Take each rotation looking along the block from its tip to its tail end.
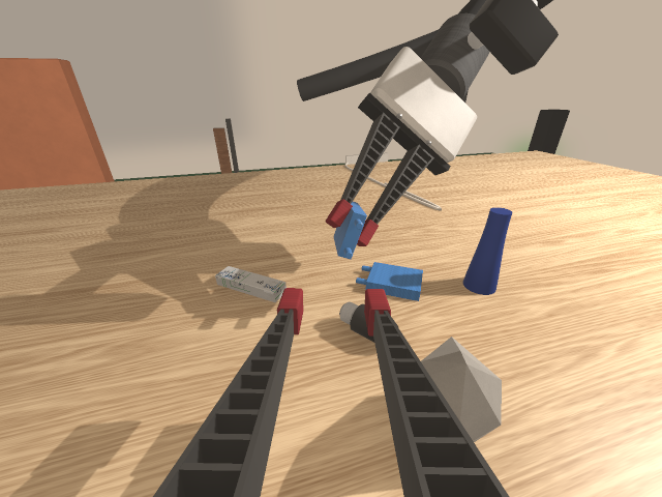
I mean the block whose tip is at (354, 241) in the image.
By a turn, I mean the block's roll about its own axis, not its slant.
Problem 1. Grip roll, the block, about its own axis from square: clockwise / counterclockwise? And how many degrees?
Counterclockwise, 19°
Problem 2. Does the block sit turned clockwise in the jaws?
No
